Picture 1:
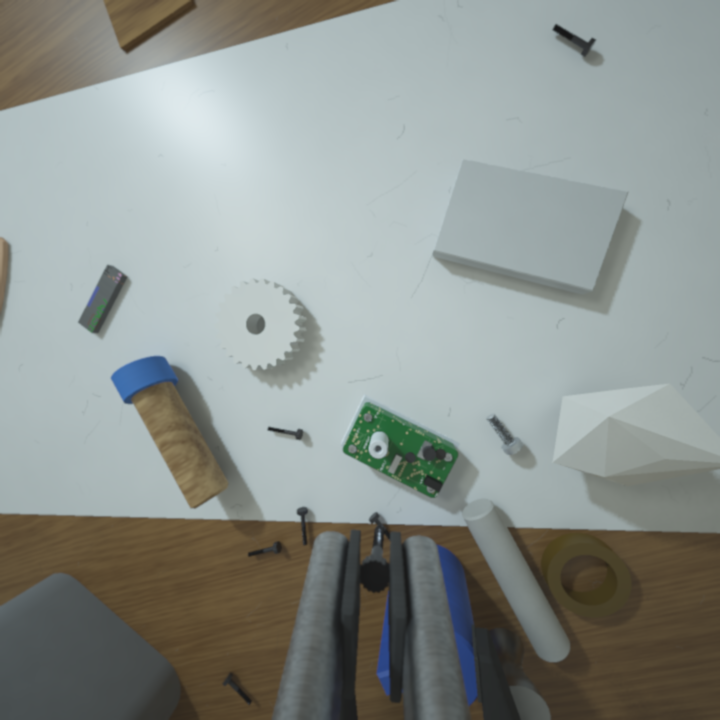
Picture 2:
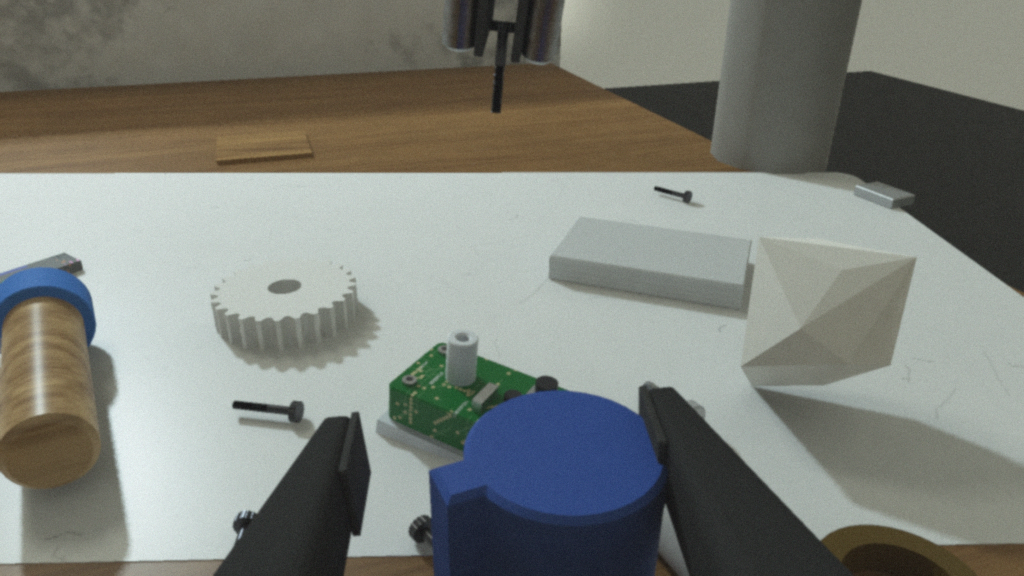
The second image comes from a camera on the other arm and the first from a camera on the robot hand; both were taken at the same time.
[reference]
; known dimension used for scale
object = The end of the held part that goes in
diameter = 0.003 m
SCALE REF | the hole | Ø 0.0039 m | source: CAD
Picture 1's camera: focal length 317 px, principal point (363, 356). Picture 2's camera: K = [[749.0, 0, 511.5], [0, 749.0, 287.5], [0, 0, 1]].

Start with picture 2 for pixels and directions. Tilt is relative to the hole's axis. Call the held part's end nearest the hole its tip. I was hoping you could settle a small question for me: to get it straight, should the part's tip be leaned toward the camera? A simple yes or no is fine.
No
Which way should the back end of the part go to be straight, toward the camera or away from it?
Toward the camera, by 9°.
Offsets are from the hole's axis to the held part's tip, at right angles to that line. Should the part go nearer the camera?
Yes
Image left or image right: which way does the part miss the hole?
Image right
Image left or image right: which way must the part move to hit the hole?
Image left
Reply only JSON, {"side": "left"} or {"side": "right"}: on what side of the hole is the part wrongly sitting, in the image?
{"side": "right"}
